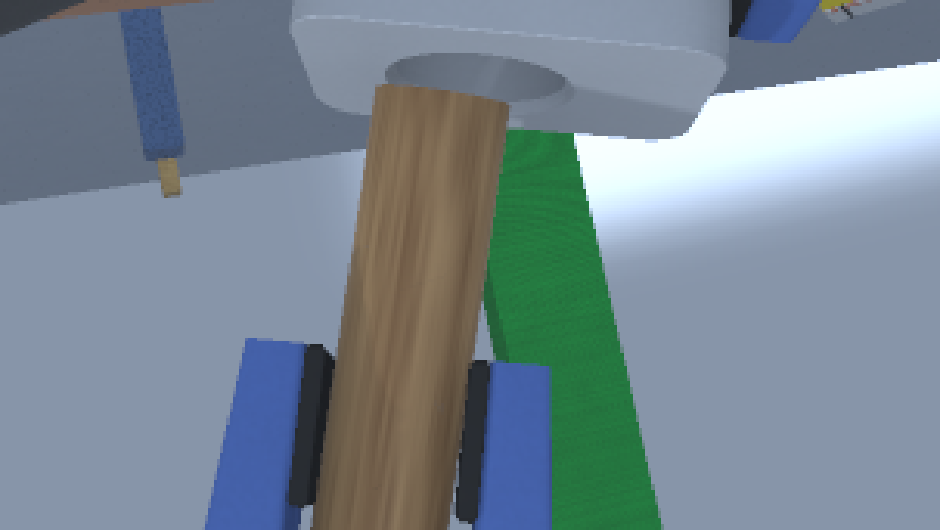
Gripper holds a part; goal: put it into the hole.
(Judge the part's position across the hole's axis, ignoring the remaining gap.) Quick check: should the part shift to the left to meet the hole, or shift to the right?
It should shift to the right.
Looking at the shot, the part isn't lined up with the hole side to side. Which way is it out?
Left
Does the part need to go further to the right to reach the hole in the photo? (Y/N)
Y
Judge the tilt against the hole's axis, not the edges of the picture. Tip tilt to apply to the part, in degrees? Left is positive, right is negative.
+2.6°
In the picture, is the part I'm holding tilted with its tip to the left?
No
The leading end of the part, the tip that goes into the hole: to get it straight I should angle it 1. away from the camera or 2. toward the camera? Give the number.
1
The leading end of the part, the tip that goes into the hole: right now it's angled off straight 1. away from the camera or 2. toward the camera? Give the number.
2
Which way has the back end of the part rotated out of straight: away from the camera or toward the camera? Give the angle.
Away from the camera, 11.9°
